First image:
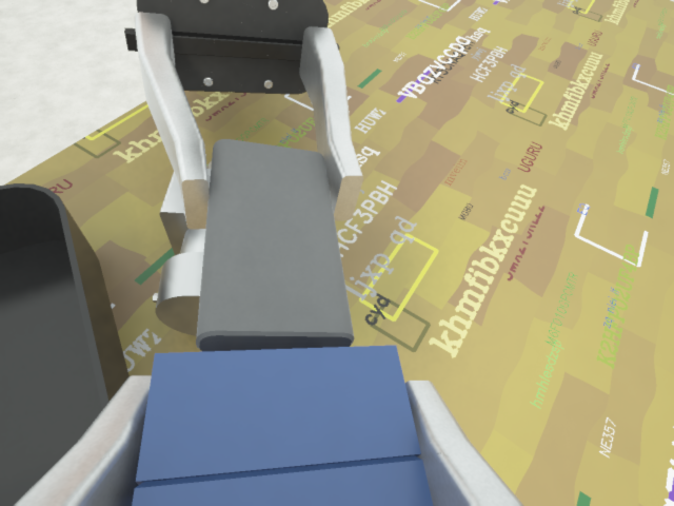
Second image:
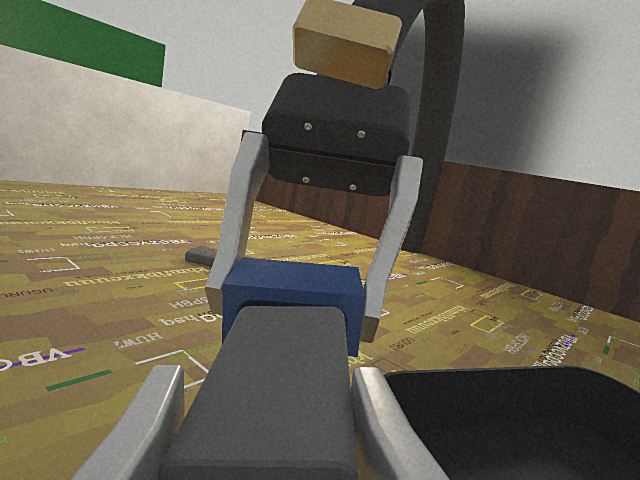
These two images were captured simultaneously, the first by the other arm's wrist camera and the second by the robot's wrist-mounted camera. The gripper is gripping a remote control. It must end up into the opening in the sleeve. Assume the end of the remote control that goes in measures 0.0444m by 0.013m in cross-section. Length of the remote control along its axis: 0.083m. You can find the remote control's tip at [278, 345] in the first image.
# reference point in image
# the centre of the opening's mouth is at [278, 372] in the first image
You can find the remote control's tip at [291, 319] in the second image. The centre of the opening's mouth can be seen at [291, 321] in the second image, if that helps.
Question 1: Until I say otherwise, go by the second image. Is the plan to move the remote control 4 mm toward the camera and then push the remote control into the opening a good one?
No. That move goes the wrong way. Turn the remote control 5° clockwise, as seen from its rear end. Shift the remote control 4 mm away from the camera. Then guide it straight in.
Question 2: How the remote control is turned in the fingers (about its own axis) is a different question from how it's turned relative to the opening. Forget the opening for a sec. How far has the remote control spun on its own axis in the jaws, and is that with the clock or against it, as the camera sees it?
5 degrees against the clock
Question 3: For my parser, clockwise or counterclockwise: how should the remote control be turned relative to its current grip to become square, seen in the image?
clockwise
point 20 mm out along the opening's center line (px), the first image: [276, 310]
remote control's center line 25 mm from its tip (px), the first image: [275, 273]
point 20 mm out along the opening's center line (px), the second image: [287, 344]
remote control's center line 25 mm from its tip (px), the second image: [284, 350]
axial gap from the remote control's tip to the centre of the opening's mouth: 6 mm
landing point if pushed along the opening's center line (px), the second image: [292, 313]
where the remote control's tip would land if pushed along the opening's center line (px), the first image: [279, 366]
